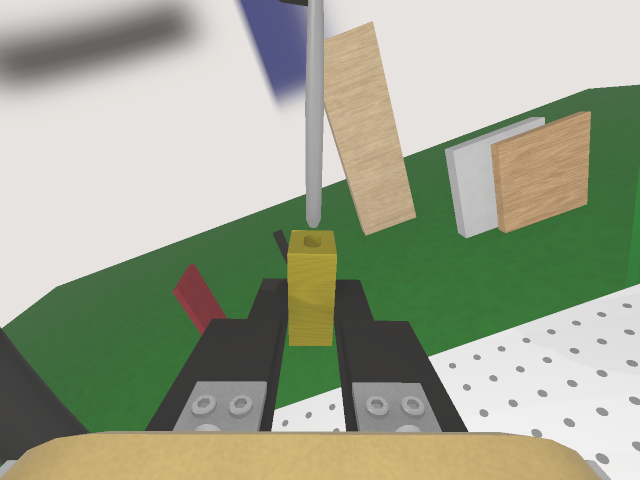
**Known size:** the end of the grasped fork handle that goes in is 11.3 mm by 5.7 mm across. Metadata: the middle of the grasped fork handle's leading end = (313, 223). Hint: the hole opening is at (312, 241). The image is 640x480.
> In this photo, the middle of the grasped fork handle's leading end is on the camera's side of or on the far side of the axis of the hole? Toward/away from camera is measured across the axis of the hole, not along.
Camera's side
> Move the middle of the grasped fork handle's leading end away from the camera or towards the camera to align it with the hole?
Away
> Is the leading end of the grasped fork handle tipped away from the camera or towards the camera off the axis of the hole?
Away
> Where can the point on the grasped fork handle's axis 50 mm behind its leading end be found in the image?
(315, 86)
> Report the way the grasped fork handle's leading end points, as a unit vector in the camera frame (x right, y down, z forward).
[-0.02, 0.81, 0.59]
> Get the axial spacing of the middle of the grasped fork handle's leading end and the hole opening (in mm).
9 mm
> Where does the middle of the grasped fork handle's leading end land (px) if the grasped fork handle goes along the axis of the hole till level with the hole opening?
(313, 243)
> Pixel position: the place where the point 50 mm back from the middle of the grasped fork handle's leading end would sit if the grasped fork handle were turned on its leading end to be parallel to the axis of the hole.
(316, 84)
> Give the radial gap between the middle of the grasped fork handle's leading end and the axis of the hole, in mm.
3 mm
